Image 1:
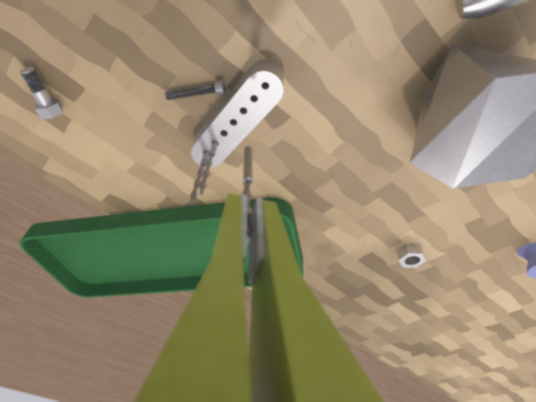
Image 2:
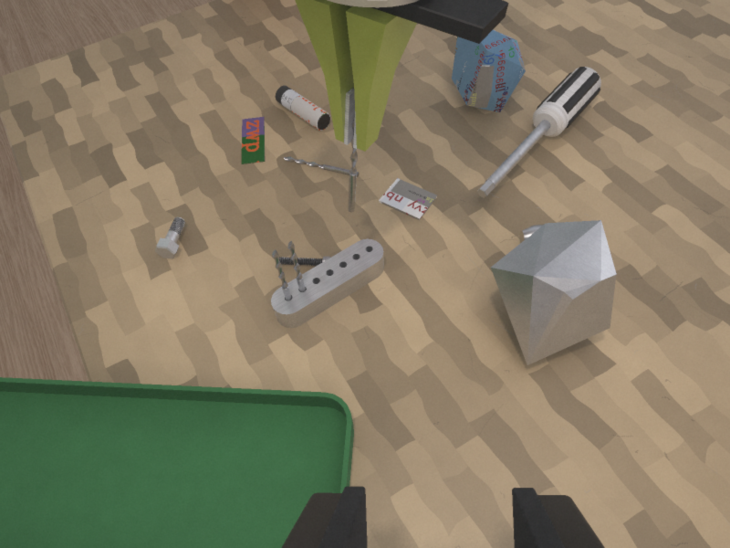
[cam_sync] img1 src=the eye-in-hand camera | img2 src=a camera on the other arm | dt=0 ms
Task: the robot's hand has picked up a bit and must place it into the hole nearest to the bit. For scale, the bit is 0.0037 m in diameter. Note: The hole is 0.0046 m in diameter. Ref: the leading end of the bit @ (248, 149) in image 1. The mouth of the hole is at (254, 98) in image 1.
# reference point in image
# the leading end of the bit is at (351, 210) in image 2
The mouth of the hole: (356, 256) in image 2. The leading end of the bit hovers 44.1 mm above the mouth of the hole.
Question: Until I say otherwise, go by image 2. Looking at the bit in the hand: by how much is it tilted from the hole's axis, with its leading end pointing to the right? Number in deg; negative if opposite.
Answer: -6.9
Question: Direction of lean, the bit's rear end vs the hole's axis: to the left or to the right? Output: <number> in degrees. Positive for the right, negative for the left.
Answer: 6.9
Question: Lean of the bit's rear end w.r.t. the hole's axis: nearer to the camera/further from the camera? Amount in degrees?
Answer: 4.0° further
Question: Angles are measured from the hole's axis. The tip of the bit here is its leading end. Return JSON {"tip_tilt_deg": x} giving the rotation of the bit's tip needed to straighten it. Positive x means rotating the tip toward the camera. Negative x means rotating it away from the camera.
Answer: {"tip_tilt_deg": -4.0}
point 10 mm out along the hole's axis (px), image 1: (252, 108)
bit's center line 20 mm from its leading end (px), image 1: (247, 173)
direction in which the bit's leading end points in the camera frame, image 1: [-0.04, -0.61, 0.79]
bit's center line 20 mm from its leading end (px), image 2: (352, 181)
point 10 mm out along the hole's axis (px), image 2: (355, 246)
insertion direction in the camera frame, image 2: [0.06, 0.57, 0.82]
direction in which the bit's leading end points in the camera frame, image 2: [-0.06, 0.63, 0.77]
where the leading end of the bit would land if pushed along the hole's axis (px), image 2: (356, 258)
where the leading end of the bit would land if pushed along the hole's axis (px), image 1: (255, 101)
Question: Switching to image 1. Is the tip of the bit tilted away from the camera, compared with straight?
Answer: Yes
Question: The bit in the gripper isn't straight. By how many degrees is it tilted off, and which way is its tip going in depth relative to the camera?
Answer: 7.0°, tip away from the camera
